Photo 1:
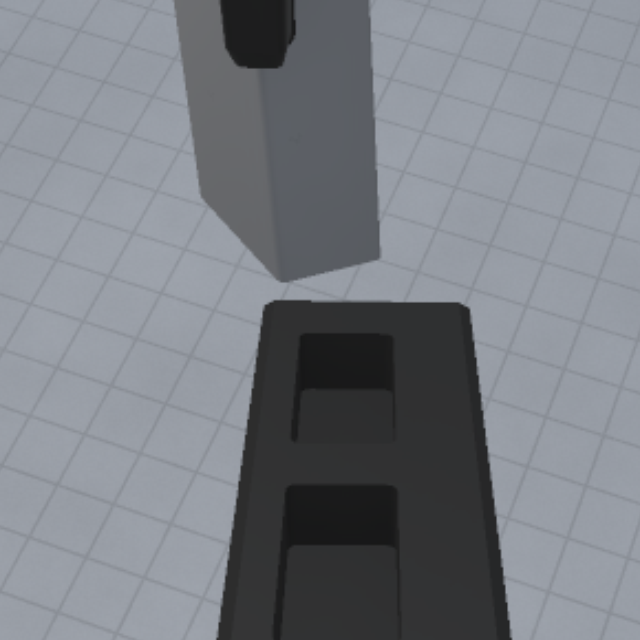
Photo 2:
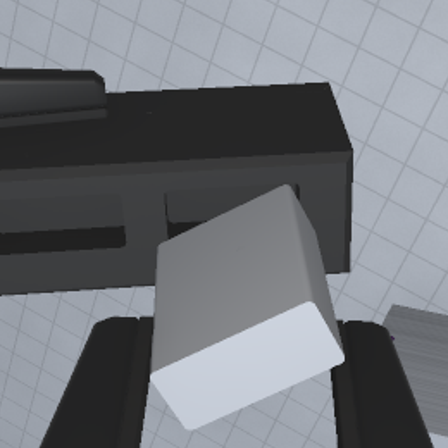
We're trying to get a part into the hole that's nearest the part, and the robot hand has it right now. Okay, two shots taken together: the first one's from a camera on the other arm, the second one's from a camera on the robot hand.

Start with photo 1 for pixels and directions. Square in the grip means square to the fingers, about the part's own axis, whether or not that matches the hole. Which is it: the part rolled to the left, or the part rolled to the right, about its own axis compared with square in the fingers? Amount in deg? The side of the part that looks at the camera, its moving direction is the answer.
28° right
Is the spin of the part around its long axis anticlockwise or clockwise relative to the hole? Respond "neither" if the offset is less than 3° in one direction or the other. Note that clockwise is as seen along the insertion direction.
Anticlockwise
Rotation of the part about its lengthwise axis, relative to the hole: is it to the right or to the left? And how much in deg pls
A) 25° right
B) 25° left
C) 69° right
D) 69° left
A
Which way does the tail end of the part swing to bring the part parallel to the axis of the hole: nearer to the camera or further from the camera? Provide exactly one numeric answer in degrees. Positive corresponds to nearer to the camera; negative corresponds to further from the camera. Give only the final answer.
-1
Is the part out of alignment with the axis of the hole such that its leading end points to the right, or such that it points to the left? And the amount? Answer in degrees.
3° right
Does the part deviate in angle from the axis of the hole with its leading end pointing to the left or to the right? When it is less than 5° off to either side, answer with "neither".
neither
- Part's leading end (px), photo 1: (286, 224)
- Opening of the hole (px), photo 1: (345, 384)
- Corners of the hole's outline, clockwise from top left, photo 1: (299, 332), (393, 333), (396, 444), (289, 443)
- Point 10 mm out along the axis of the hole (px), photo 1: (344, 295)
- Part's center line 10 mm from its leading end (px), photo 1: (276, 118)
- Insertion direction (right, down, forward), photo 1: [-0.02, 0.77, 0.64]
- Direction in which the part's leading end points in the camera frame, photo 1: [0.03, 0.76, 0.65]
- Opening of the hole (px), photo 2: (233, 214)
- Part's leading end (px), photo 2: (237, 241)
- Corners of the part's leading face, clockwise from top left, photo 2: (155, 246), (288, 182), (317, 236), (188, 296)
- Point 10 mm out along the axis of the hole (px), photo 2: (237, 246)
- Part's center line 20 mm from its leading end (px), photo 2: (243, 315)
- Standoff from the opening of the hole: 0.017 m
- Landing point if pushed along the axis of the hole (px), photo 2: (230, 185)
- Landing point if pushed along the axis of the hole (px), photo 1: (292, 385)
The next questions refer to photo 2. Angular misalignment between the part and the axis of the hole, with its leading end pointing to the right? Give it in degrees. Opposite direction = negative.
+1
